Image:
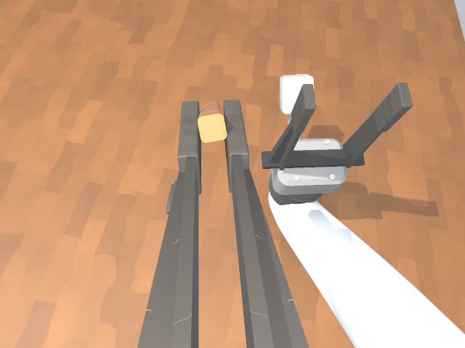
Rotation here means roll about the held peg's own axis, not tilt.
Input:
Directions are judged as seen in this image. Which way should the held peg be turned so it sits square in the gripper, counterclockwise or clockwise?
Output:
clockwise

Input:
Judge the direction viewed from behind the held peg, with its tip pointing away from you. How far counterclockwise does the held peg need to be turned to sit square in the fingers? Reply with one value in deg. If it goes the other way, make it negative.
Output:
-8

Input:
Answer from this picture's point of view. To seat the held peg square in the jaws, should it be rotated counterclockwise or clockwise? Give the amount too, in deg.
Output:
8° clockwise
